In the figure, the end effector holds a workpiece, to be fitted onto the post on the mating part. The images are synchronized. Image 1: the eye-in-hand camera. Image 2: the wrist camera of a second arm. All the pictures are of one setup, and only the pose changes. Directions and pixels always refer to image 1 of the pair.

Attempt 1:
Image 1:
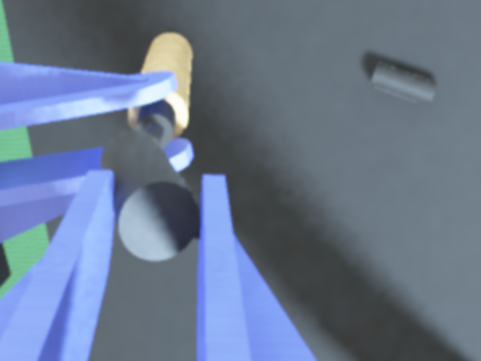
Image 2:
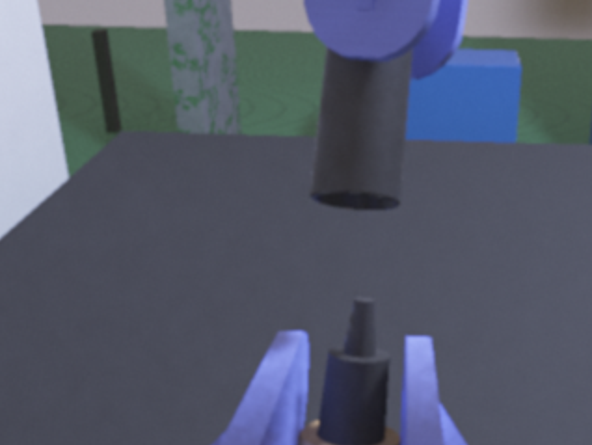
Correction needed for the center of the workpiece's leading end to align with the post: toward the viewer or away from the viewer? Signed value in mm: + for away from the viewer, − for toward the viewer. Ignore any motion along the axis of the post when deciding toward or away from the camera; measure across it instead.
1.6
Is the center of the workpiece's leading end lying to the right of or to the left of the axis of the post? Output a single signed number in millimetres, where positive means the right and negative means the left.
-4.2

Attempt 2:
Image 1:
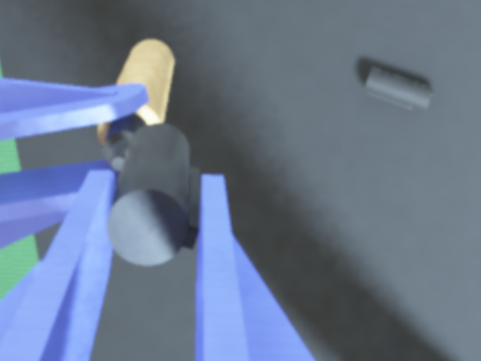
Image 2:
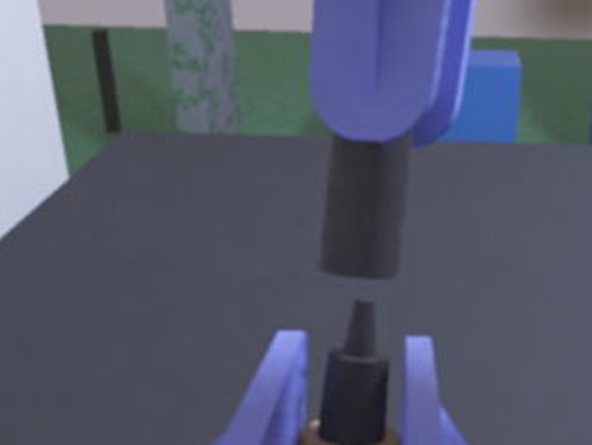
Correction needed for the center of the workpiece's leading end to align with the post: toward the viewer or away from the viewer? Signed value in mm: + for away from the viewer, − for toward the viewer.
7.0
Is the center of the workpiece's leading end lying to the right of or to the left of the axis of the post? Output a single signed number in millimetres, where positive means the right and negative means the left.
9.3

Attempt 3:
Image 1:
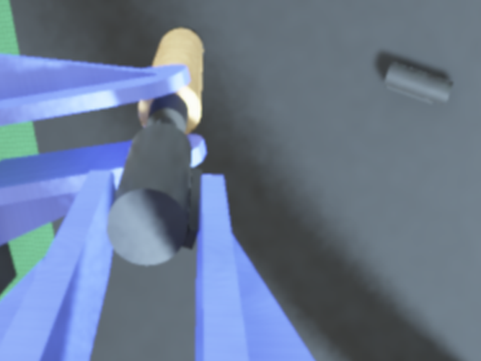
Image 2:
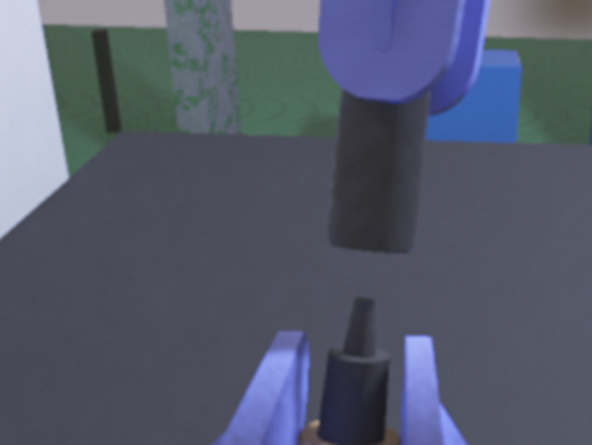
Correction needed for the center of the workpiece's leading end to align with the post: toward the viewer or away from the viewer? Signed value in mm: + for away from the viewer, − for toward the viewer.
-0.1

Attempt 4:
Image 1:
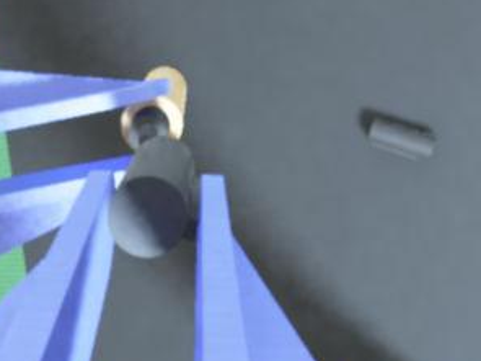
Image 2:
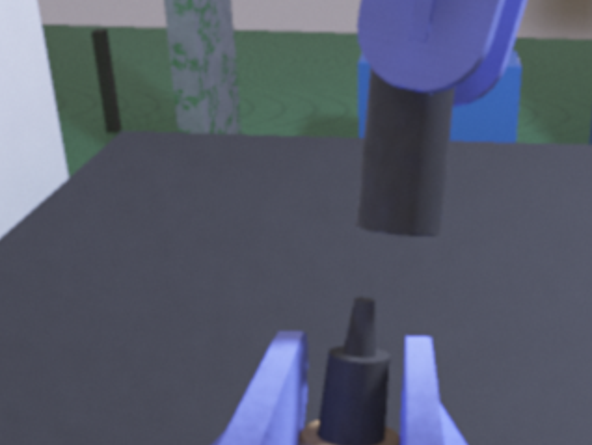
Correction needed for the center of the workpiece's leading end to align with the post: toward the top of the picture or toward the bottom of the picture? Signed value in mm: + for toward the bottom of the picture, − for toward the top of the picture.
-3.8
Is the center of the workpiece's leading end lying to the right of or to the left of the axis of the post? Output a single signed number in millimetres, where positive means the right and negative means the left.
5.7
